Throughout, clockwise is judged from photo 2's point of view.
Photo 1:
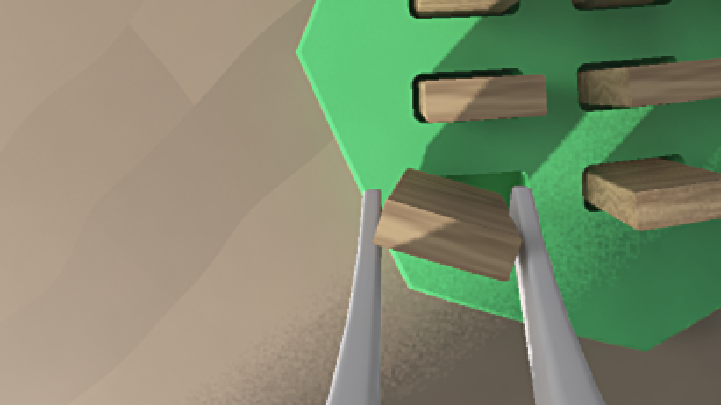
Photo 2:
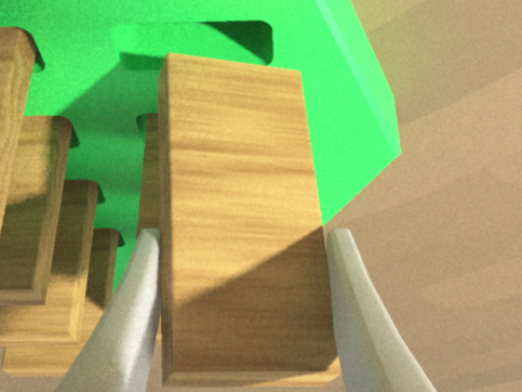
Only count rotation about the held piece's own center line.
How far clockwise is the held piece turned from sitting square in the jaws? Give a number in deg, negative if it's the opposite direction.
17.3
